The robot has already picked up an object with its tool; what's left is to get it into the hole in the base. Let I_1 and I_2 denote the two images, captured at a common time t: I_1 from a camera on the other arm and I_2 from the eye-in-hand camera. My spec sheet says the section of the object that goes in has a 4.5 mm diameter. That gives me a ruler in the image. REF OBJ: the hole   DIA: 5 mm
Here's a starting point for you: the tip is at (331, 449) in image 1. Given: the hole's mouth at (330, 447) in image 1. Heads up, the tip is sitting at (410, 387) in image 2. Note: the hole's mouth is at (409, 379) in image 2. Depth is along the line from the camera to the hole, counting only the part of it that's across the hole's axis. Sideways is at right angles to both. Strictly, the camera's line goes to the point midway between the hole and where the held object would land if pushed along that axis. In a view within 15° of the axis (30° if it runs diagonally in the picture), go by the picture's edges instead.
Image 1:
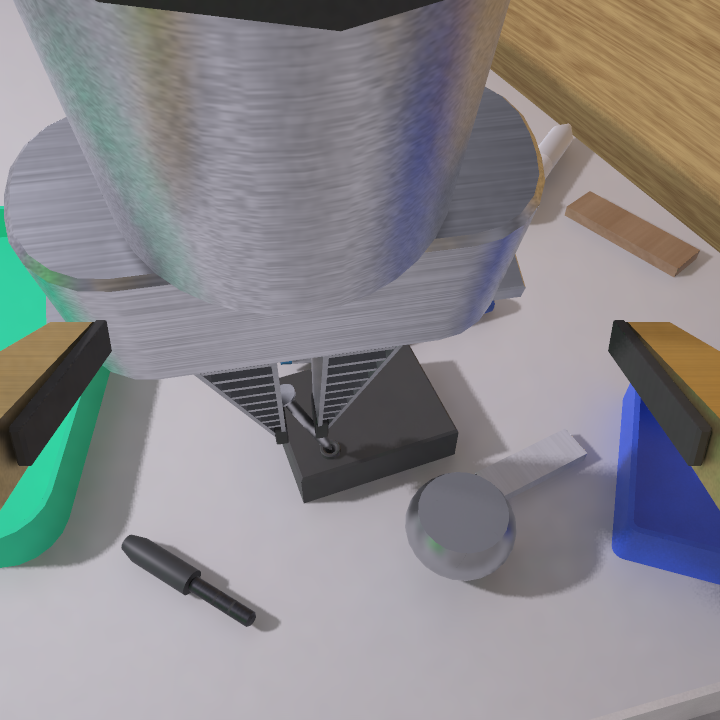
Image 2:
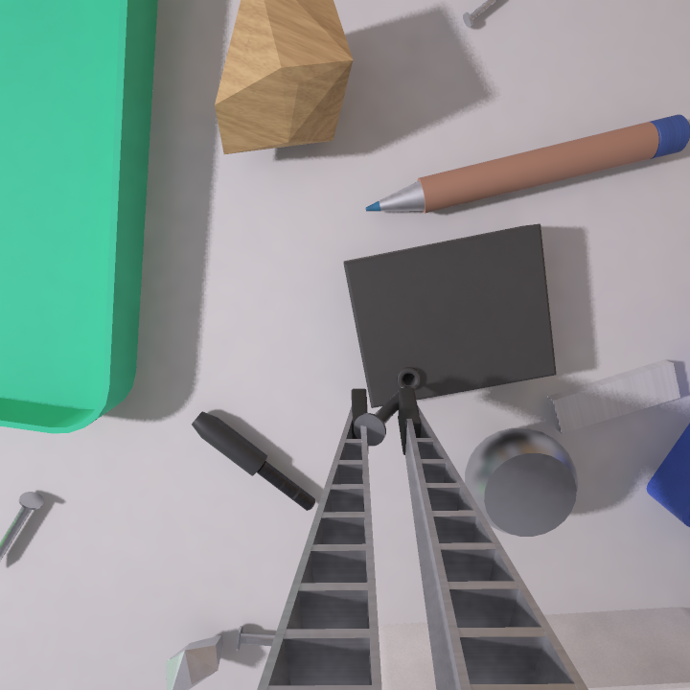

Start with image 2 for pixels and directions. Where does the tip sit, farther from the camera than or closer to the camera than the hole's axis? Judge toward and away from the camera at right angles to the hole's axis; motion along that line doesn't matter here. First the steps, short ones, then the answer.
Image 2: tip at (410, 387), hole at (409, 379)
Image 1: tip at (331, 449), hole at (330, 447)
Let g be the gap along the axis, d the offset away from image 2's camera, and s the offset to the right in image 2
s ≈ -0.8 mm
In image 2 it looks 2.7 mm out along the axis: 0.3 g + 0.95 d + 0.01 s = 2.7
In image 1 it looks -0.7 mm out along the axis: 0.56 g - 0.72 d + 0.4 s = -0.7
Solving: g = 2.1 mm, d = 2.2 mm
Final answer: Farther
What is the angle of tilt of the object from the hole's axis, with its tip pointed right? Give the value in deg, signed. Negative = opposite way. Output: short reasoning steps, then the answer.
Tip at (410, 387)
30 mm back along its center line: (385, 412)
If it were straight, that would be at (422, 414)
The difference has a component of 32.8 px left
At about 3.1 px/mm, that's 32.8 / 3.1 = 10.6 mm
Its rear end leans asin(10.6 / 30) = 21° that way, so its tip points right
Final answer: +21
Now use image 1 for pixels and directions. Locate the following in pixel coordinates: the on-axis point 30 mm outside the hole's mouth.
(327, 405)
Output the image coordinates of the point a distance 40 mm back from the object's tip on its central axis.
(289, 402)
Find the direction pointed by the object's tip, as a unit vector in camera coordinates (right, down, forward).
[0.38, 0.55, 0.75]
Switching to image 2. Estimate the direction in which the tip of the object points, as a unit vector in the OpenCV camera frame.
[0.39, -0.20, 0.90]
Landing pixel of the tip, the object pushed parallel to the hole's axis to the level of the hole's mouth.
(409, 385)
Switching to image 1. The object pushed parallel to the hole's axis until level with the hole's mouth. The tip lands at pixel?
(331, 452)
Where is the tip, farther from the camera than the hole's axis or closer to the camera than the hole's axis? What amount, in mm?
Closer, 2.3 mm
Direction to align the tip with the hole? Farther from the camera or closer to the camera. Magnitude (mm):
Farther, 2.3 mm
